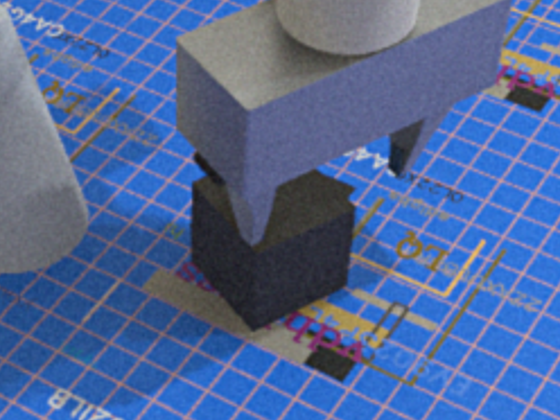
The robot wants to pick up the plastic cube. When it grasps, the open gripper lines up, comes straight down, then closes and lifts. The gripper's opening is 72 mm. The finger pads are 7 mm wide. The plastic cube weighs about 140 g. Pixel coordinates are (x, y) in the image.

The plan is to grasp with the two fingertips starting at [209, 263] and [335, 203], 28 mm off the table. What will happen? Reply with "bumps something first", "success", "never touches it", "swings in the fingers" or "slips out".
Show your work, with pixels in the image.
Way in: clear.
The fingers overlap it by 26 mm from their tips.
Width at the pads: 53 mm
Once gripped, the pads press on it head-on.
Weight: about 140 g
Center of mass: [270, 235], 2 mm horizontally from the middle of where it's gripped
The pads can hold that.
Answer: success
